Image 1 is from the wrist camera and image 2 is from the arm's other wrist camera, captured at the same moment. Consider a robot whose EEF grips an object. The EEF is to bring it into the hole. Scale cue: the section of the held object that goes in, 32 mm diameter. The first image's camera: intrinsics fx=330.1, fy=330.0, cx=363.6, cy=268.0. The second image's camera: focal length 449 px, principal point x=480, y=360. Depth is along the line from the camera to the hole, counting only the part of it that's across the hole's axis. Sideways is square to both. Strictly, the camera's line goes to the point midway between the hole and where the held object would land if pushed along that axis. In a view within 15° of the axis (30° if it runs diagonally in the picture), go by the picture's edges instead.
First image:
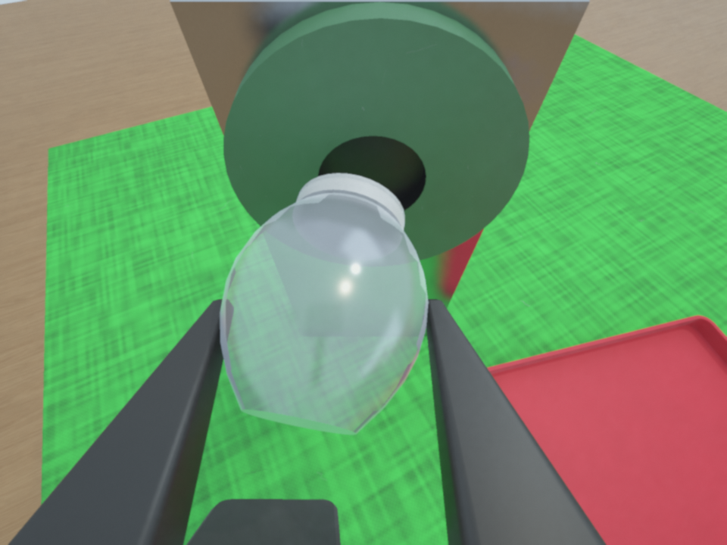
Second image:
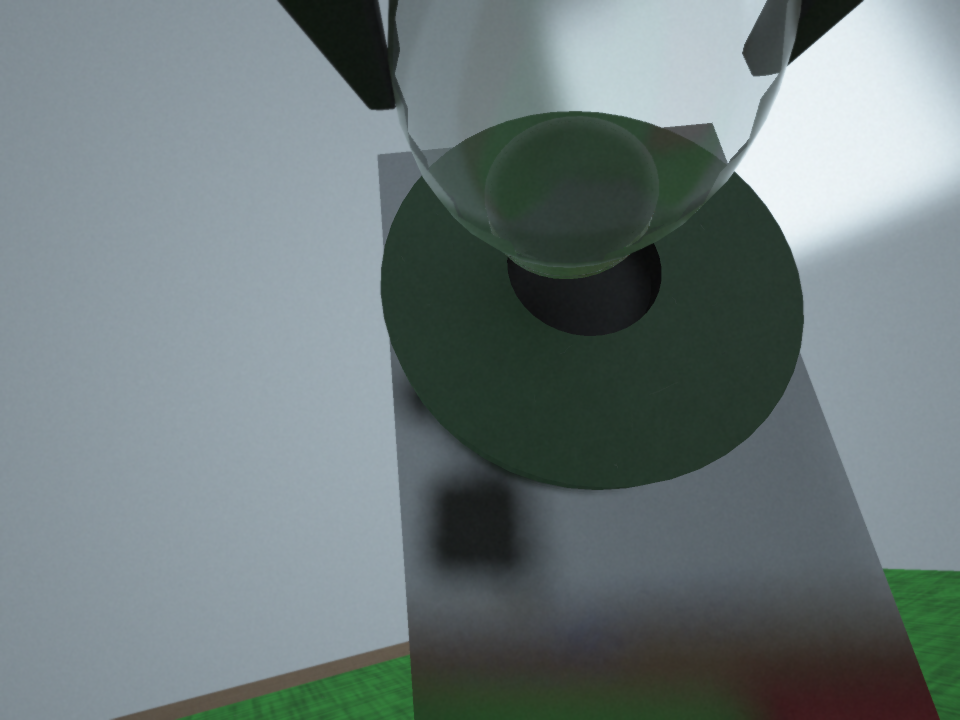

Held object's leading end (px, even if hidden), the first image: x=353, y=204
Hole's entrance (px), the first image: x=371, y=183
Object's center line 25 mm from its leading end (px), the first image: x=335, y=275
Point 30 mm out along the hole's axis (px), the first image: x=373, y=256
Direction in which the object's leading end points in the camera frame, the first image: [0.17, -0.85, 0.50]
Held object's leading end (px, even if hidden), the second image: x=567, y=216
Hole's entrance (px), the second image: x=584, y=264
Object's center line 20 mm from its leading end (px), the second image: x=571, y=147
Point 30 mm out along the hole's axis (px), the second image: x=624, y=171
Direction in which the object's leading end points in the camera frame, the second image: [0.16, 0.26, 0.95]
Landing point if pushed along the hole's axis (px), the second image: x=556, y=252
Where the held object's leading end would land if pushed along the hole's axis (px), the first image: x=354, y=174
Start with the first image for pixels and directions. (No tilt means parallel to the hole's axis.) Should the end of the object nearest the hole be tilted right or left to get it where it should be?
left
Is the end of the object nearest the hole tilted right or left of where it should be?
right
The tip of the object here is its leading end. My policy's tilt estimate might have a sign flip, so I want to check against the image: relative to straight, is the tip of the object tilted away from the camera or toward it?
The tip is tilted toward the camera.
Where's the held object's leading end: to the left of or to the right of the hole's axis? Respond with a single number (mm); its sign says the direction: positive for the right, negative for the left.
-6
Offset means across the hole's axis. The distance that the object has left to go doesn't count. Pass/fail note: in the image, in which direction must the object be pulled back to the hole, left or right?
Right
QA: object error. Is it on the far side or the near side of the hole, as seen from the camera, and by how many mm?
Near side, 4 mm
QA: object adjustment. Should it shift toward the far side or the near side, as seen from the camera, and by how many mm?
Far side, 4 mm
